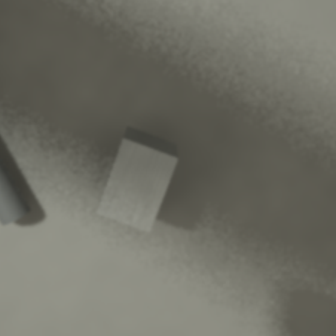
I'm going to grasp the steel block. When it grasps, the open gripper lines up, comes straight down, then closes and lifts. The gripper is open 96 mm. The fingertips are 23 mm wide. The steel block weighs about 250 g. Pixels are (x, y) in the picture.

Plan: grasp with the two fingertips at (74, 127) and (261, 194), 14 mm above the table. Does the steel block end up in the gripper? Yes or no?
Yes
